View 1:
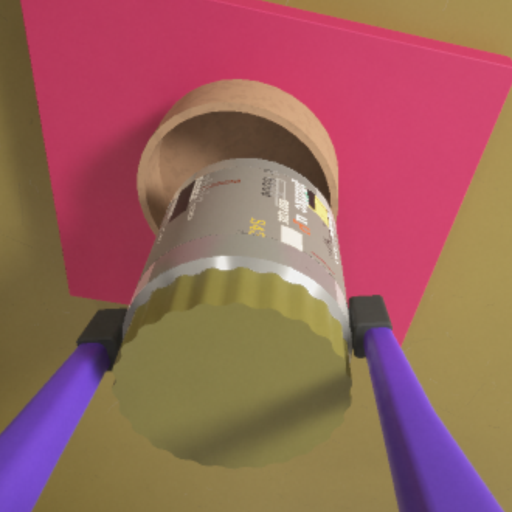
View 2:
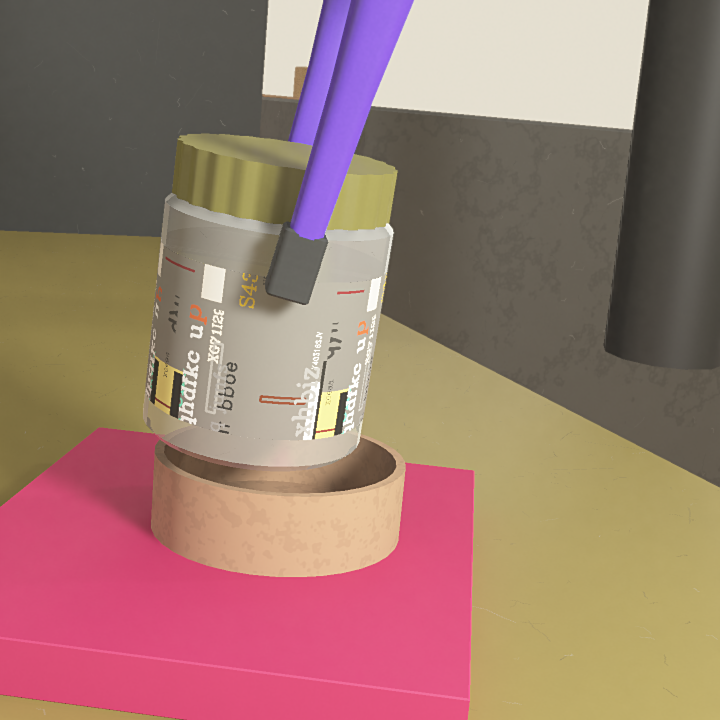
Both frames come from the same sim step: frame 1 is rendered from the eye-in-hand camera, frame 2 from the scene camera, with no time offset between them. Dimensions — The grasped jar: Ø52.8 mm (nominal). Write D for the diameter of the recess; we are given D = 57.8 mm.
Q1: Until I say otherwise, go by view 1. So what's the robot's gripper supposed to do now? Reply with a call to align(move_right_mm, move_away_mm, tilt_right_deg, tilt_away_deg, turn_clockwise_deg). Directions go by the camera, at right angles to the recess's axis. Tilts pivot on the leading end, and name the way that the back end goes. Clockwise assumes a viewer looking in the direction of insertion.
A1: align(-6.6, -6.2, -3, 5, 0)
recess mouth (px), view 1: [238, 204]
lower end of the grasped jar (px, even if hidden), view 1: [252, 237]
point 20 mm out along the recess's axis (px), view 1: [228, 239]
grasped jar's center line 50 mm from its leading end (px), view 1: [240, 342]
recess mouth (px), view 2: [281, 453]
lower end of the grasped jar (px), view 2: [251, 431]
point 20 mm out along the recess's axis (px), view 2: [287, 376]
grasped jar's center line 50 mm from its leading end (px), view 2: [278, 230]
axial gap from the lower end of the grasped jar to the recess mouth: 7 mm
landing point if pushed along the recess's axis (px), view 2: [249, 457]
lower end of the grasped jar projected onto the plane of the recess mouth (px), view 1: [254, 226]

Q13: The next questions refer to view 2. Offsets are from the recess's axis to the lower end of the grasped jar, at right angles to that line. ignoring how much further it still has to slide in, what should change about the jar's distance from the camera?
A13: make it farther

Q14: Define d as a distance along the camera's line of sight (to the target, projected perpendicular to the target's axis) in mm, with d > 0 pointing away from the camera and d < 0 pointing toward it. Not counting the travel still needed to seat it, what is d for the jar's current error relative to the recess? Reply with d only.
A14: -5

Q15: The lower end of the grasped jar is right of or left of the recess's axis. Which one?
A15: left
